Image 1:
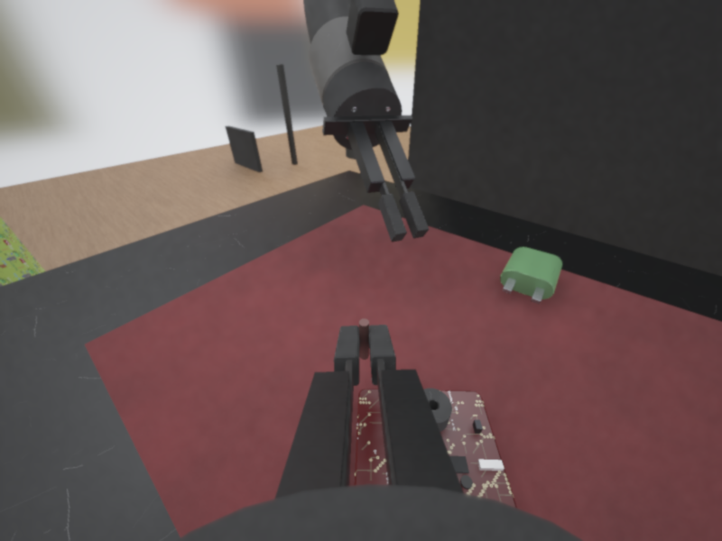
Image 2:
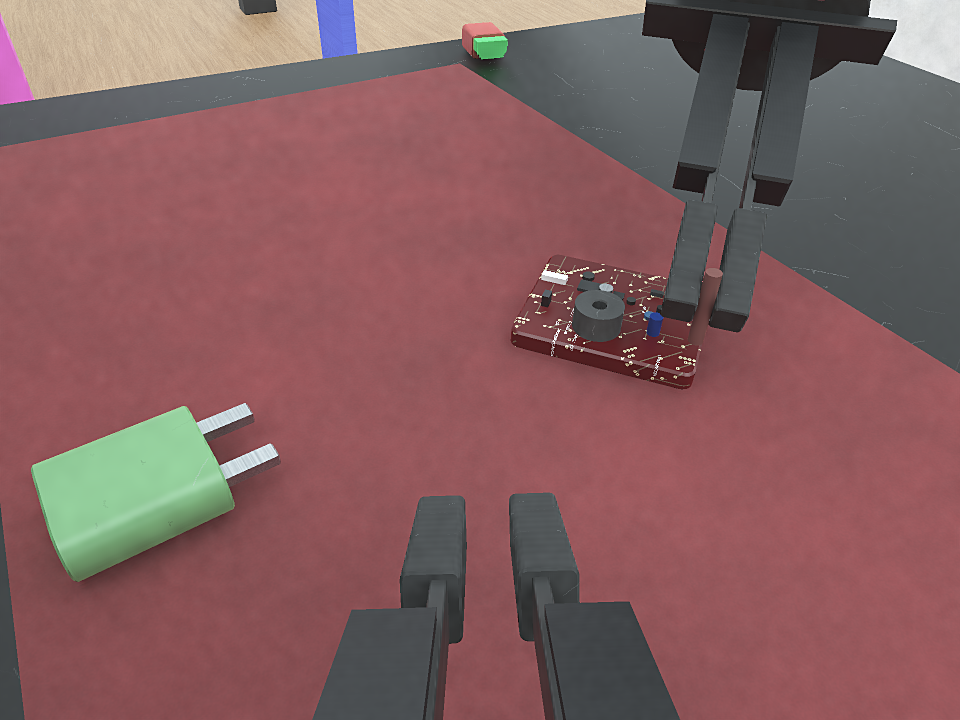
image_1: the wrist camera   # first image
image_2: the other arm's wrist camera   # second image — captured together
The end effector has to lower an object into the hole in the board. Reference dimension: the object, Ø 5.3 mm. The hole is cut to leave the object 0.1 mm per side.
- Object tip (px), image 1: (364, 355)
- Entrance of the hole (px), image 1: (433, 404)
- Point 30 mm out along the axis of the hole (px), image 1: (441, 370)
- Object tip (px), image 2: (695, 340)
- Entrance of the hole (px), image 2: (599, 304)
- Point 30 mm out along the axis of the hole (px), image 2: (611, 237)
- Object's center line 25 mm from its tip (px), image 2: (712, 280)
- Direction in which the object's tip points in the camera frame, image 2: [-0.01, 0.75, 0.66]
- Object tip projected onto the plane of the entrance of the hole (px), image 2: (688, 364)
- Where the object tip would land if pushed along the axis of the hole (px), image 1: (364, 367)
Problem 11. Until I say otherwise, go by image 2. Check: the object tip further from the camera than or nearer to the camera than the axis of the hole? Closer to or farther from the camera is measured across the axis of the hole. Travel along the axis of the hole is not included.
Nearer
